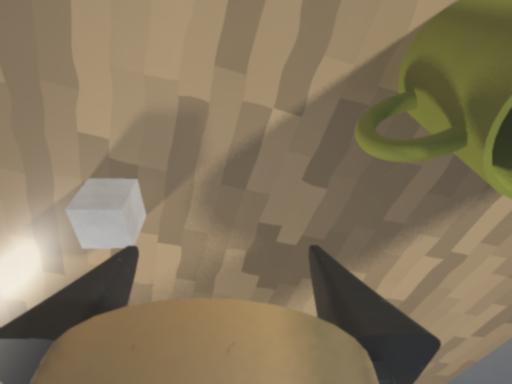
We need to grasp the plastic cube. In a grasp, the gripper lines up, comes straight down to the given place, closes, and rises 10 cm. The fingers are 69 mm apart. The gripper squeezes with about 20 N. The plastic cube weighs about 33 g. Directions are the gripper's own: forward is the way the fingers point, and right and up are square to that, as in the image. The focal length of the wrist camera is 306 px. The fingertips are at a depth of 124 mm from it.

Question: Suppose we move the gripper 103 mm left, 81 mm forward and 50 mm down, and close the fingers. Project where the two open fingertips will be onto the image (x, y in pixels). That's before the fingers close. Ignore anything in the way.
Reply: (36, 214) and (136, 214)

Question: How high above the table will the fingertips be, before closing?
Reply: 9 mm

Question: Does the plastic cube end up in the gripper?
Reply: No.
